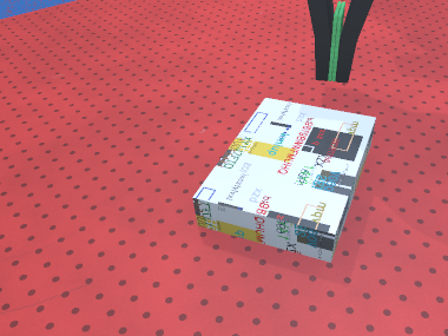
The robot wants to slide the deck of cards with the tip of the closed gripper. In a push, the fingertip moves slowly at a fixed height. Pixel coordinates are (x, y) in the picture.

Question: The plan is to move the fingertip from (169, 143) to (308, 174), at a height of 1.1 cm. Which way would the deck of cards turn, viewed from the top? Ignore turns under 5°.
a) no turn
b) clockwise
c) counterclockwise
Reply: c
